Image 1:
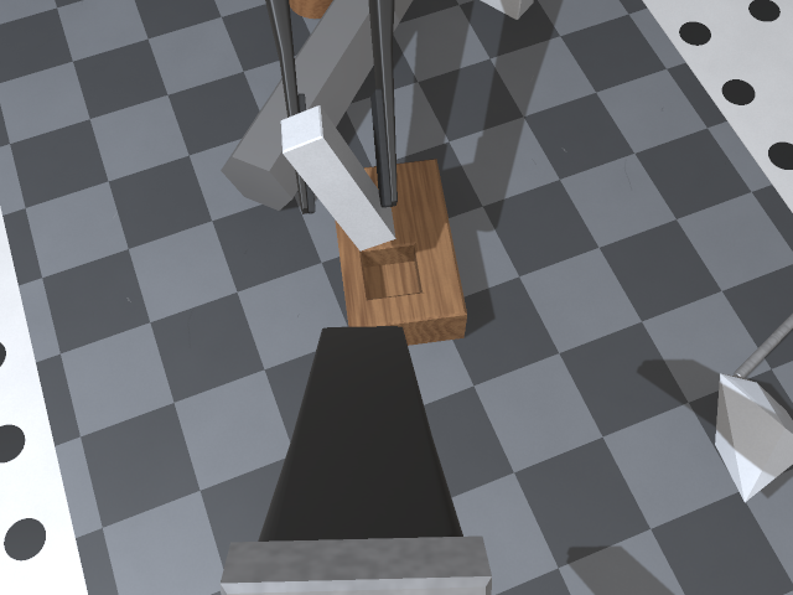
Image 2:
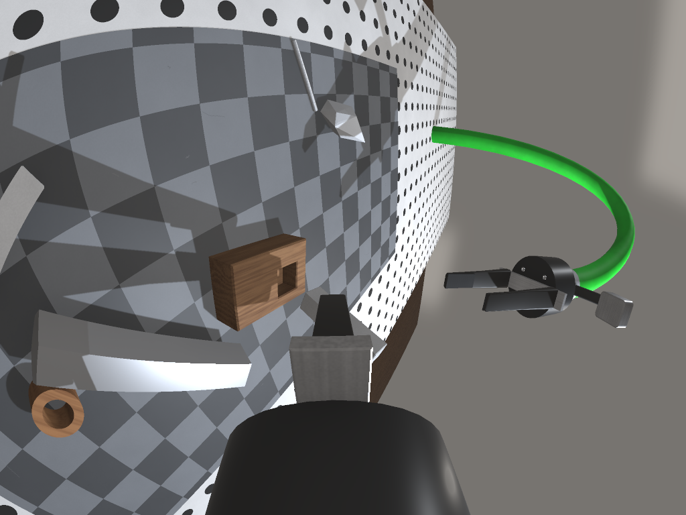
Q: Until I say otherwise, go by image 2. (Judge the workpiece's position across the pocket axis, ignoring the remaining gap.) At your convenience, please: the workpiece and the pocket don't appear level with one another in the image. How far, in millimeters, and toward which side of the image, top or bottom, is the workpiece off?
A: Toward the bottom, 6.5 mm

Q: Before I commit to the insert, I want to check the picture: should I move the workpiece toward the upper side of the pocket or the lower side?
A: Move it toward the upper side in the picture.

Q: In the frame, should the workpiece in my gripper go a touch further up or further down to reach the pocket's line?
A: up

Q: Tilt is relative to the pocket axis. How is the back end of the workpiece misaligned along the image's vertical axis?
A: Tilted down

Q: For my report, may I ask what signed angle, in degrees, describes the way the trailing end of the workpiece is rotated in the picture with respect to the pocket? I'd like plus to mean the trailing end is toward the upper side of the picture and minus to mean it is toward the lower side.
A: -21°

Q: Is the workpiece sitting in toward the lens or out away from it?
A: in
